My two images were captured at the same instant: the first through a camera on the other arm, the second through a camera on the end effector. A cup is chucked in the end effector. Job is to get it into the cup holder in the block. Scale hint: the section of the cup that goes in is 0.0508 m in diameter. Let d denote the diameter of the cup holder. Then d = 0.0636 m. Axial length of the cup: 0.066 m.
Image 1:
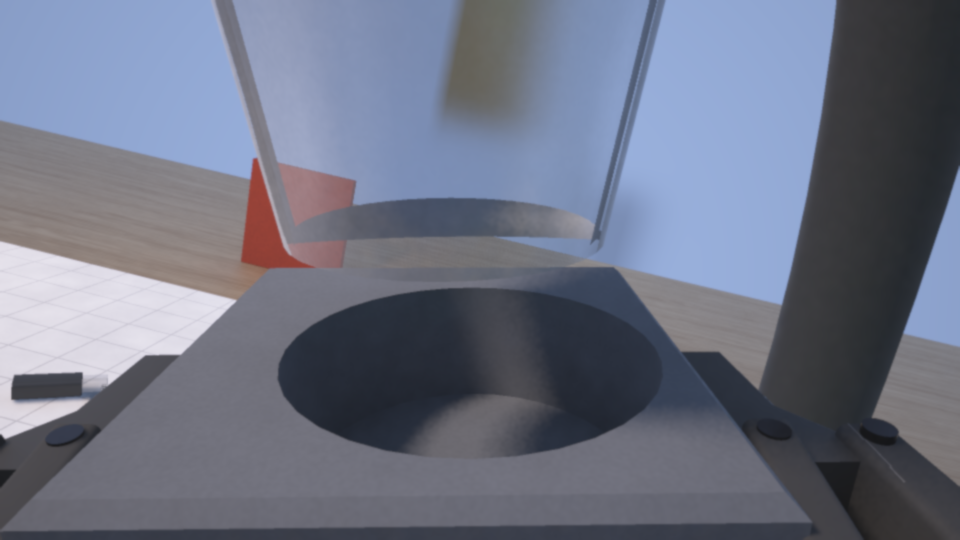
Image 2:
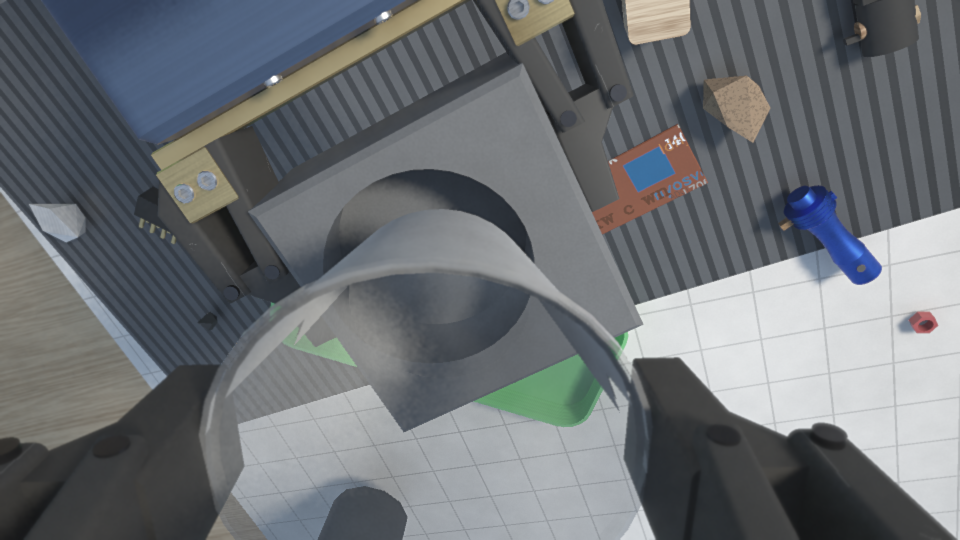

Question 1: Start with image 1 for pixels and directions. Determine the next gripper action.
It's lined up and straight, so slide it straight in.
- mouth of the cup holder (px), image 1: (471, 348)
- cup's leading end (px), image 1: (446, 232)
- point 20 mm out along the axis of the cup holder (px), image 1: (470, 235)
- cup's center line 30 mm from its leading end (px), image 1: (443, 35)
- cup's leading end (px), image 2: (440, 299)
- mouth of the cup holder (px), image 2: (429, 272)
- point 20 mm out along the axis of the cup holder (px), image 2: (426, 302)
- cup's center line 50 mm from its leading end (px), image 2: (433, 412)
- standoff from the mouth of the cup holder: 2.0 cm
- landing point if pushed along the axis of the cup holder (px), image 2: (442, 269)
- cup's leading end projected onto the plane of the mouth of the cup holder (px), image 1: (448, 346)
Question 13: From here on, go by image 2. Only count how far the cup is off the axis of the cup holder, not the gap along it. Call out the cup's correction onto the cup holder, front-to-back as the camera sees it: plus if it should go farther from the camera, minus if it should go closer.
+1 mm
